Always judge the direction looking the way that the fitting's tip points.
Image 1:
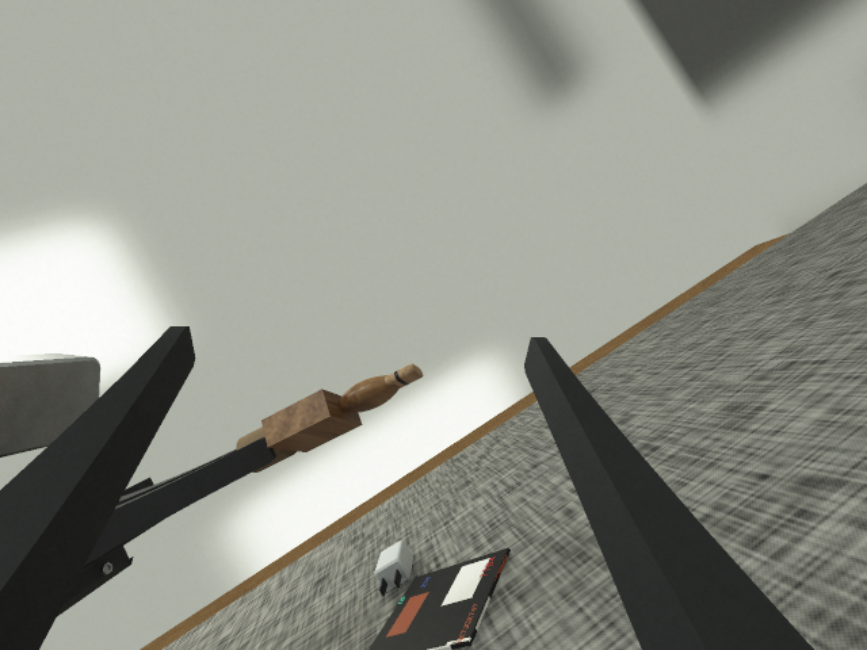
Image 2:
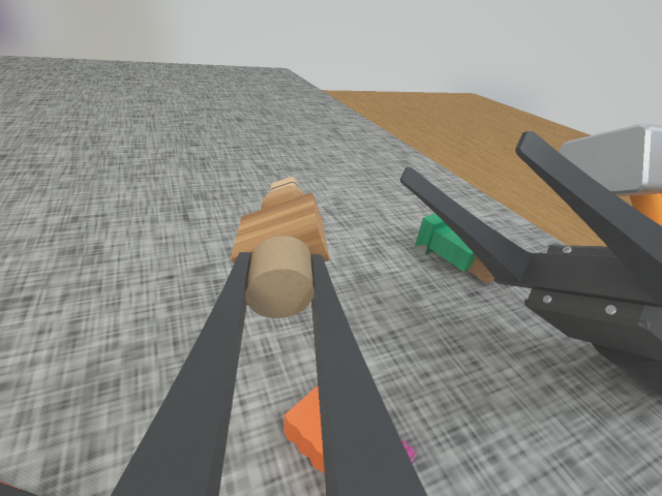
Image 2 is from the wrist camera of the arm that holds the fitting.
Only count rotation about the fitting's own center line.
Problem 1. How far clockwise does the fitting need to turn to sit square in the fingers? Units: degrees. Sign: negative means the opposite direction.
23.1
